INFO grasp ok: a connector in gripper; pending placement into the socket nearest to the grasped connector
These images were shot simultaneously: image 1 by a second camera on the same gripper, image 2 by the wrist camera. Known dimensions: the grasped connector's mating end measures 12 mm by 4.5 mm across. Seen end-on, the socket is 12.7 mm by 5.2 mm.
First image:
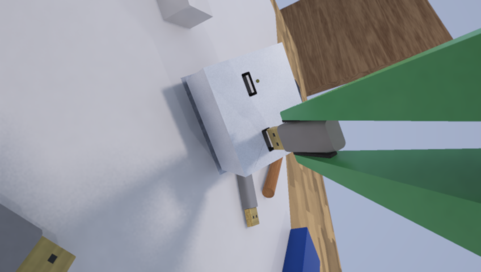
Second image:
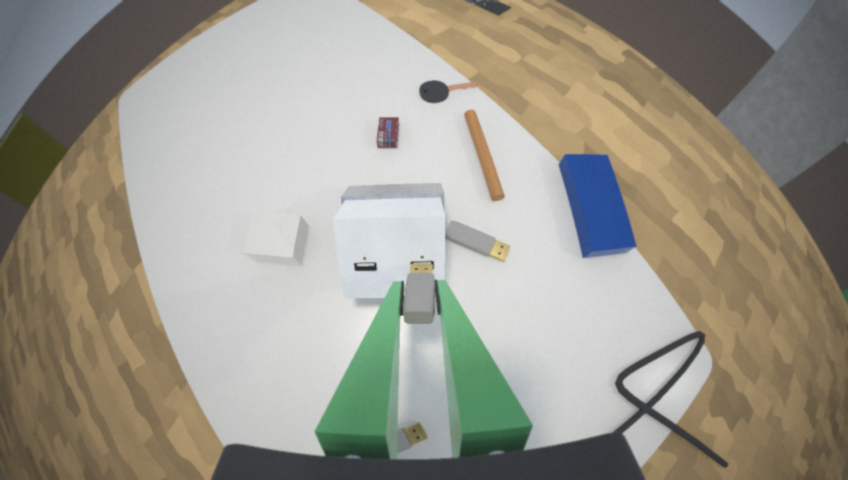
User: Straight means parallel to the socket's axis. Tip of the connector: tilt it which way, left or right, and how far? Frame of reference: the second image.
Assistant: 3° to the left
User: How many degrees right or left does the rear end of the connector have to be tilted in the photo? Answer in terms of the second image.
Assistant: 3° right.
